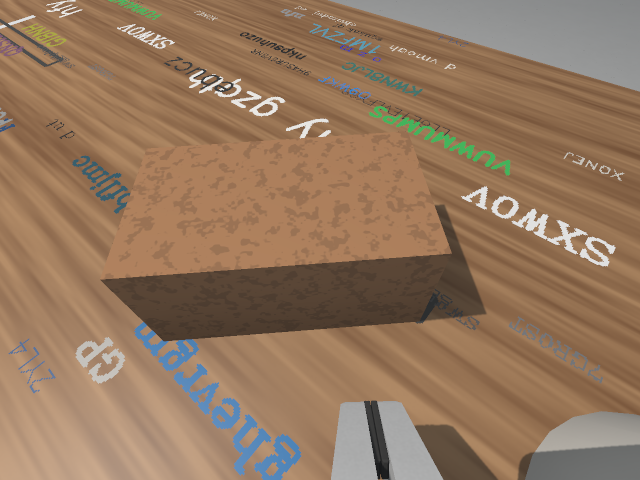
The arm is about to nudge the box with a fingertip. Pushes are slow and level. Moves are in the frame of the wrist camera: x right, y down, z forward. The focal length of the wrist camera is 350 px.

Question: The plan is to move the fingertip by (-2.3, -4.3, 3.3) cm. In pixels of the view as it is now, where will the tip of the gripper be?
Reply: (288, 235)

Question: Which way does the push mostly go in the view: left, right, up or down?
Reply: up

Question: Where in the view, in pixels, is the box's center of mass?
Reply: (285, 236)

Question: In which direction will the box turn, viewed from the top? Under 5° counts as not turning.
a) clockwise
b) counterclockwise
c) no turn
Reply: c
